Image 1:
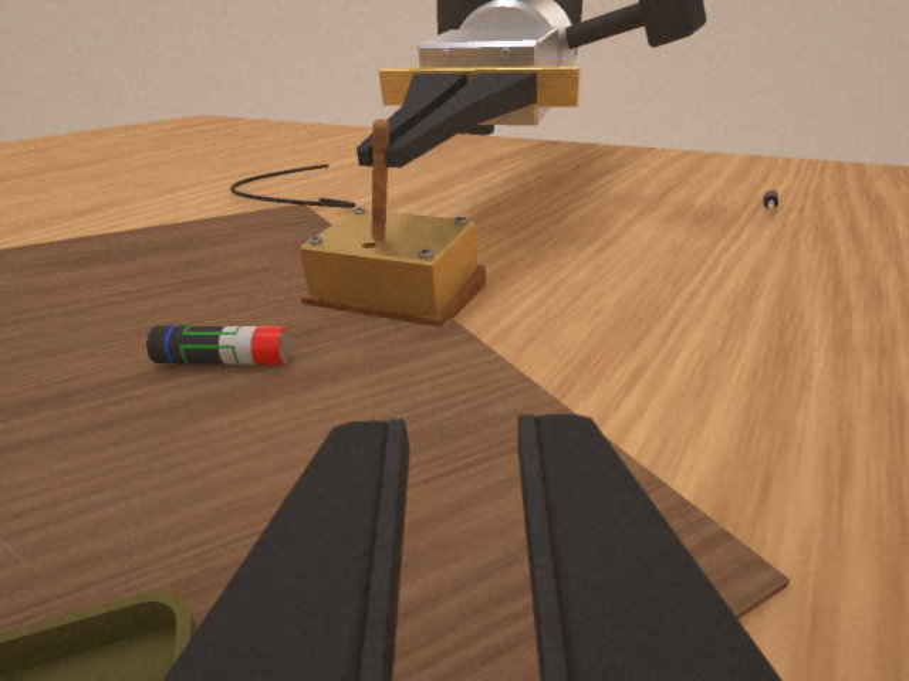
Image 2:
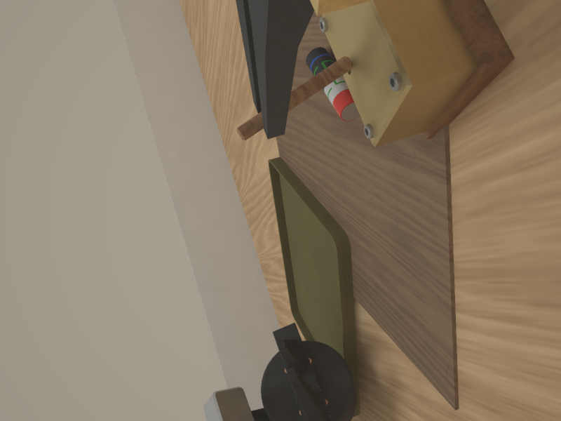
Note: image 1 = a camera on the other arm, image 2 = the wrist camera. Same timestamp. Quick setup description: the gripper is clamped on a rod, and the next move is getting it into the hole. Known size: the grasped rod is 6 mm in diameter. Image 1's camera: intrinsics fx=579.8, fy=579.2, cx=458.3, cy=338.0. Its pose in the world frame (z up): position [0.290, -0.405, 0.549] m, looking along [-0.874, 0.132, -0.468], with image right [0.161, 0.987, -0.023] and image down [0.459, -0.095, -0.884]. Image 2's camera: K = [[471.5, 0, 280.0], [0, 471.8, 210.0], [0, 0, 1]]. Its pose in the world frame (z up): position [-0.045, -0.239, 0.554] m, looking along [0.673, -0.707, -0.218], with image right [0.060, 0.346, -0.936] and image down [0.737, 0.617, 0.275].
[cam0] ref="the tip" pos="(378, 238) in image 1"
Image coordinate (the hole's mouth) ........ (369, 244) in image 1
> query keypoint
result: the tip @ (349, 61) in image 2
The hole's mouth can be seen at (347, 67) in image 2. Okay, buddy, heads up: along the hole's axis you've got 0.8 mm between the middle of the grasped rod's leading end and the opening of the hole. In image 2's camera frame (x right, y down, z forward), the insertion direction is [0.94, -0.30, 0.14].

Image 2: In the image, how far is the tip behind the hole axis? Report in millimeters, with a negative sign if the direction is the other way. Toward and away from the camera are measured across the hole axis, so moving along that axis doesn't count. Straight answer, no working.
-6

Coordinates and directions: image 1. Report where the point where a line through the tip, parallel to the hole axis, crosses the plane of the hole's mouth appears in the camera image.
(378, 239)

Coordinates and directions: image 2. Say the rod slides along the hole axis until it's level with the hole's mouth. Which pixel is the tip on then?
(351, 61)

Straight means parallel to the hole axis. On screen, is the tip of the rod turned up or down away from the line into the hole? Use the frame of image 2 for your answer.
up

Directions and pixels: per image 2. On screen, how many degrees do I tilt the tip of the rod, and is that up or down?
17°, down

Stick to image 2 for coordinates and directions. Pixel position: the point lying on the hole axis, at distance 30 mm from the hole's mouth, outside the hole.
(280, 85)

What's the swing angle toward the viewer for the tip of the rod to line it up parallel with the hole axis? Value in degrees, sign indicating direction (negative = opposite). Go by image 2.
-1

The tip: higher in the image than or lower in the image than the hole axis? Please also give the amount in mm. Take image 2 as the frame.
2 mm higher

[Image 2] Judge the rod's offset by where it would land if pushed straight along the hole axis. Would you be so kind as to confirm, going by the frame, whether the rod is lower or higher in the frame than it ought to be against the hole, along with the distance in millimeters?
Higher, 2 mm

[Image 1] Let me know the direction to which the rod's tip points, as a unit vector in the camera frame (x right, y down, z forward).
[-0.12, 0.68, 0.72]

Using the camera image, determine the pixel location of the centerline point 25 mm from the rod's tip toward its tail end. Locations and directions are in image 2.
(298, 95)

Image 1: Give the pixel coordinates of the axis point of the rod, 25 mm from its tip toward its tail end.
(379, 188)

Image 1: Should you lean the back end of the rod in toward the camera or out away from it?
away

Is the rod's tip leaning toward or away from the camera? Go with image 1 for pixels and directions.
It's leaning away from the camera.
